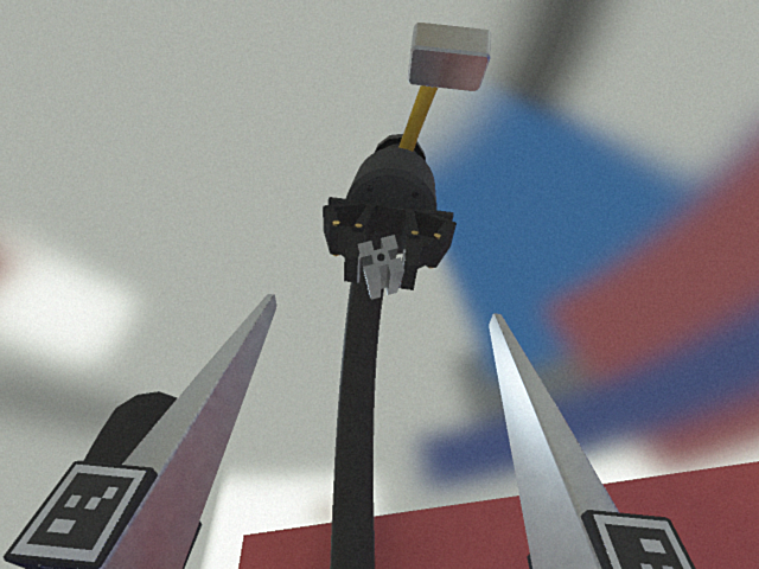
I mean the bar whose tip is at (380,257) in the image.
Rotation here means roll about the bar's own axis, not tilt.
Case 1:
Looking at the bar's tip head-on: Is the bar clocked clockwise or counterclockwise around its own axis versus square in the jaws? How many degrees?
counterclockwise, 22 degrees

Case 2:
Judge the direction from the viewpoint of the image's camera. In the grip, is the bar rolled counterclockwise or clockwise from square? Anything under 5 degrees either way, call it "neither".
counterclockwise

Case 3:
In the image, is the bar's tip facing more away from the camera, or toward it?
toward
